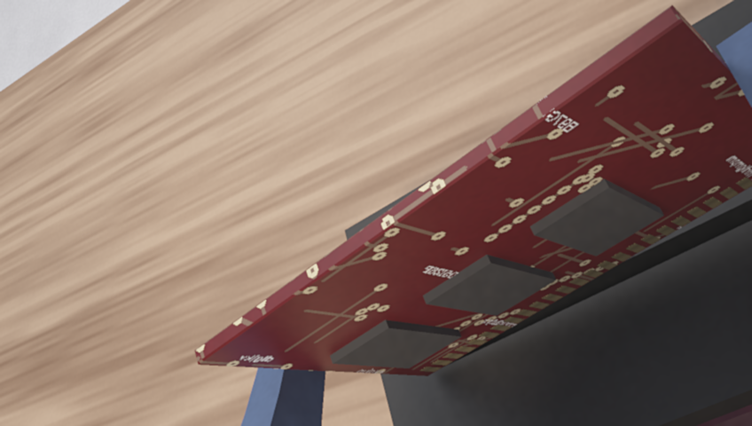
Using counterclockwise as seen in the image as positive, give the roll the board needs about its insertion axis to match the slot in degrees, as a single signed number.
-3
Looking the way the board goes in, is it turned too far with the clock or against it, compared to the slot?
Against it
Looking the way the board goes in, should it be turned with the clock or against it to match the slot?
With it
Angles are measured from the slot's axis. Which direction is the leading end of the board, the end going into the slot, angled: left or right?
right
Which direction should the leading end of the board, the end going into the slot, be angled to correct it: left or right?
left
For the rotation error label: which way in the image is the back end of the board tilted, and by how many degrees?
Left, 3°
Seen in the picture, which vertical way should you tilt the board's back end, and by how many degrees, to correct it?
Up, 7°
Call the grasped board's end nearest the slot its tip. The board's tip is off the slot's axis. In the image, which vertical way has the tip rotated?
Up
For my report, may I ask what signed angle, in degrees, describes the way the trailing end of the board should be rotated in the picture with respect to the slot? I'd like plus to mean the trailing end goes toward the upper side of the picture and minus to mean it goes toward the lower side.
+7°
